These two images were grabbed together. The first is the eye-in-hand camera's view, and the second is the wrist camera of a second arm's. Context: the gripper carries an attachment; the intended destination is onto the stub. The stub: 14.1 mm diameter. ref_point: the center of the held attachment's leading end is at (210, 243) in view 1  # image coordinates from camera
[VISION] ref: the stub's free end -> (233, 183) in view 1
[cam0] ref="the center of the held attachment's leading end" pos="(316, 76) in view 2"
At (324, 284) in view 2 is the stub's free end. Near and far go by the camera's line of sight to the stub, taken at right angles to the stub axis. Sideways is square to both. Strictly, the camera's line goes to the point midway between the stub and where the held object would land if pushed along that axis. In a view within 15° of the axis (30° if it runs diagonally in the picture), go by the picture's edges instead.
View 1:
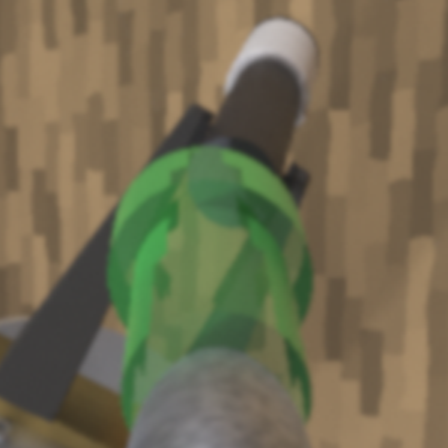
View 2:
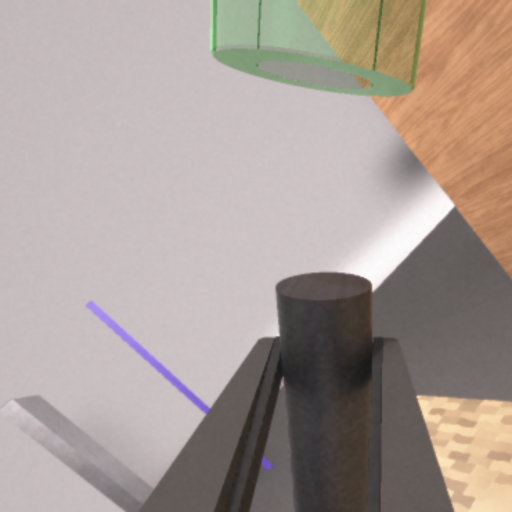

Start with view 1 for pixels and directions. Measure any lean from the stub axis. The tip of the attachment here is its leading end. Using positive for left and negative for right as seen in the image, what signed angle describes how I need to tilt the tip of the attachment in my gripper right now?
-7.7°
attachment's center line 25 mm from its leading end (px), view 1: (214, 317)
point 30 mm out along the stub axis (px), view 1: (207, 249)
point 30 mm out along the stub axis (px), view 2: (314, 50)
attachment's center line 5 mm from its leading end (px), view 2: (319, 31)
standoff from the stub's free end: 27.2 mm
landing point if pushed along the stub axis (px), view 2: (325, 284)
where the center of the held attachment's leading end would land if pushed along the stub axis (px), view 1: (233, 184)

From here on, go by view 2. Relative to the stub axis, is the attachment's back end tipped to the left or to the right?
right
